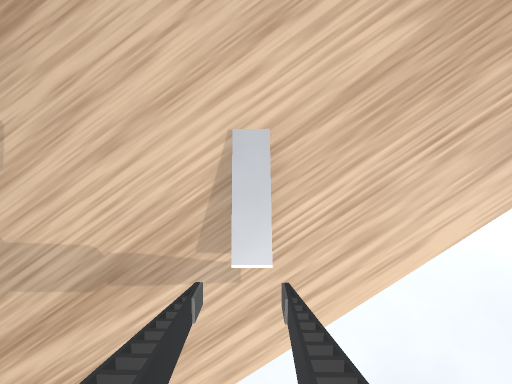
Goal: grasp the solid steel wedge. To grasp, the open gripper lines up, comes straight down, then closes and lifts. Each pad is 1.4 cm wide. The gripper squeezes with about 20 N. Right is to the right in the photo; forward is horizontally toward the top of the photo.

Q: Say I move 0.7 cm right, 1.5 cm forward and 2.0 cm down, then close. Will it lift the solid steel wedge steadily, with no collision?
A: Yes

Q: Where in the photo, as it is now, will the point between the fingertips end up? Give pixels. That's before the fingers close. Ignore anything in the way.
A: [254, 258]

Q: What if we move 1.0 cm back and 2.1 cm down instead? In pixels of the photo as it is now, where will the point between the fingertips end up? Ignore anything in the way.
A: [244, 292]
